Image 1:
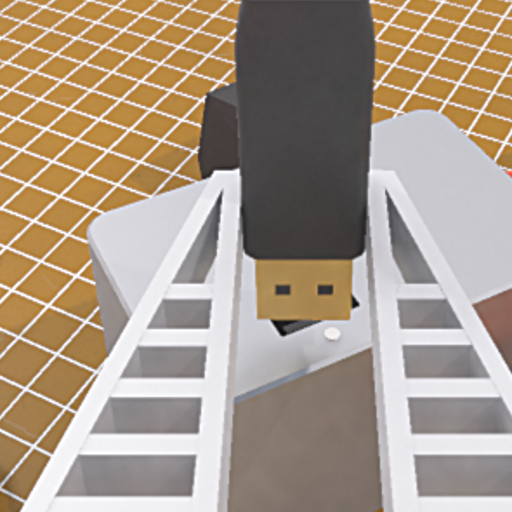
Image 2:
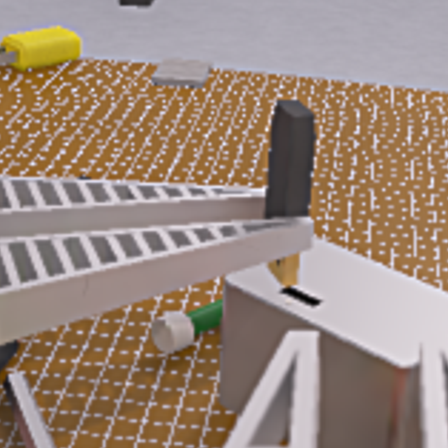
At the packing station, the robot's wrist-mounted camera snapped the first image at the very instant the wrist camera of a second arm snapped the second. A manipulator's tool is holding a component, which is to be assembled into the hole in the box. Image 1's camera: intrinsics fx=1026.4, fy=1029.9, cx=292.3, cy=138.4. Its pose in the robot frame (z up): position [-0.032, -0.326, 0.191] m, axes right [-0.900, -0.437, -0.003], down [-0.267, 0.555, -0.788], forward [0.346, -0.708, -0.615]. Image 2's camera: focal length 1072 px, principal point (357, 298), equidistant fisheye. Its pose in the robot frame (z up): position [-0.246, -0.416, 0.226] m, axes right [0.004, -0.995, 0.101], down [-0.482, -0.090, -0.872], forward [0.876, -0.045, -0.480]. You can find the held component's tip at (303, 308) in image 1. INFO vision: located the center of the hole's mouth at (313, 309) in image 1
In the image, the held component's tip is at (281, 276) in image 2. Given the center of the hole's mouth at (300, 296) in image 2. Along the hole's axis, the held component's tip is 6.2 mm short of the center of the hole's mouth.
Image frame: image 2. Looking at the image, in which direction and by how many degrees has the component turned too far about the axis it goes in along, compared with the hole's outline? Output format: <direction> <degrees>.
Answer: clockwise 28

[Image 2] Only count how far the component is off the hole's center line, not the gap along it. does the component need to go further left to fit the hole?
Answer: no

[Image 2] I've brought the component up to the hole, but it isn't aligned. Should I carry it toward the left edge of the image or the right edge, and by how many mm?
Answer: The right edge, 6 mm

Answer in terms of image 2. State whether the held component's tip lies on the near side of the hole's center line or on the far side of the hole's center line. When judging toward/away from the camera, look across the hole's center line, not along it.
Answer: Near side

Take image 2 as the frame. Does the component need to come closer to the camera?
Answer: No.

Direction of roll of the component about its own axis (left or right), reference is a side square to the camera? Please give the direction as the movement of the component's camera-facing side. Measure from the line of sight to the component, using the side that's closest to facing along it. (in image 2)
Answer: Right
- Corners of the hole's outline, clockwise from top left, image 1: (265, 313), (343, 283), (361, 305), (281, 337)
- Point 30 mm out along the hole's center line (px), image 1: (316, 136)
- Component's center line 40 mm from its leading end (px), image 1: (305, 45)
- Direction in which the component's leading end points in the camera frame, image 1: [0.00, 0.79, 0.62]
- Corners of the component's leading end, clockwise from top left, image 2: (265, 267), (281, 265), (298, 285), (282, 287)
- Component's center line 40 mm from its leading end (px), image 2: (292, 135)
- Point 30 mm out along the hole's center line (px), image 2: (309, 194)
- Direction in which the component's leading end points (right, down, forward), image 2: [-0.10, 0.87, 0.48]
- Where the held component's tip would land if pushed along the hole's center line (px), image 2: (280, 296)
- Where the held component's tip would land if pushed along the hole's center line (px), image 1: (303, 340)
